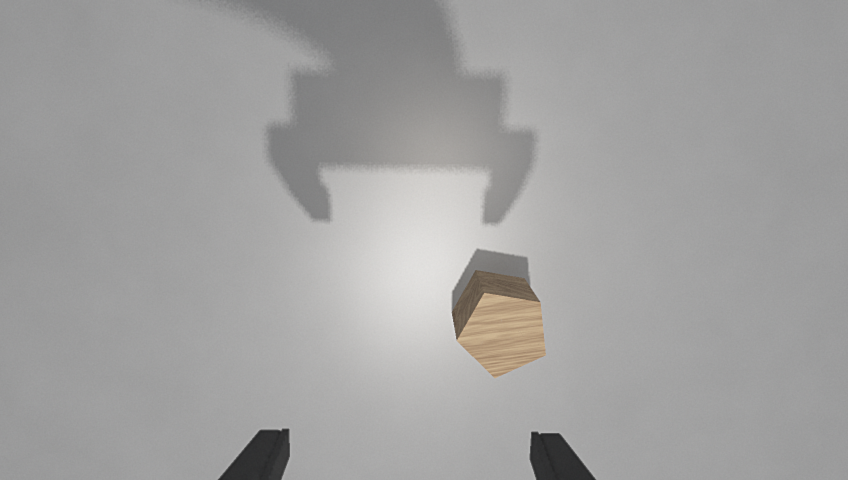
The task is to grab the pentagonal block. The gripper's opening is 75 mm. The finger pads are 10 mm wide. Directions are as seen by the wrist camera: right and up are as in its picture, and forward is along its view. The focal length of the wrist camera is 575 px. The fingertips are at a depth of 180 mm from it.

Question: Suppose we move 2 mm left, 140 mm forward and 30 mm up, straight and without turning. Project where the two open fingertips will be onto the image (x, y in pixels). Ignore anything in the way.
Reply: [345, 298] and [480, 300]

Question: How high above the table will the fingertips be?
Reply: 10 mm

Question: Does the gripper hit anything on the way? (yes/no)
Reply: yes
